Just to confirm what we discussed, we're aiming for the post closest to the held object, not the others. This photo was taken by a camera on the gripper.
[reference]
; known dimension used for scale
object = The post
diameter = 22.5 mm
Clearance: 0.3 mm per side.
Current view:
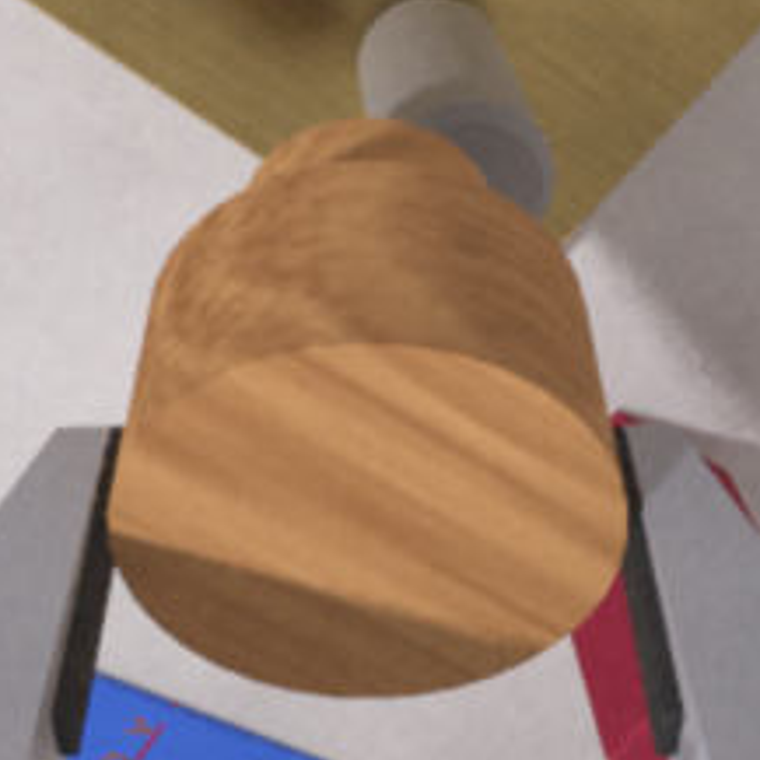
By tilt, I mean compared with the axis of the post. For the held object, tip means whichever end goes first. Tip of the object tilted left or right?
Right
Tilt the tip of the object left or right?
Left
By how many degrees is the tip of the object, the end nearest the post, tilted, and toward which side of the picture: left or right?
6° to the right
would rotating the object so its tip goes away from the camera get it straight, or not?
yes
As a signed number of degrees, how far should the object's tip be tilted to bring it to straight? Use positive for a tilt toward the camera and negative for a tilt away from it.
-9°
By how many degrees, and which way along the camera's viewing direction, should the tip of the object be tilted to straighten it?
9° away from the camera
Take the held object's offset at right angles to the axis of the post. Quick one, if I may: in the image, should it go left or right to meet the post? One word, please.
right
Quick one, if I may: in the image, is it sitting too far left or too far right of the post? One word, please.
left
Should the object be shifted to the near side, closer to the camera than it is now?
No
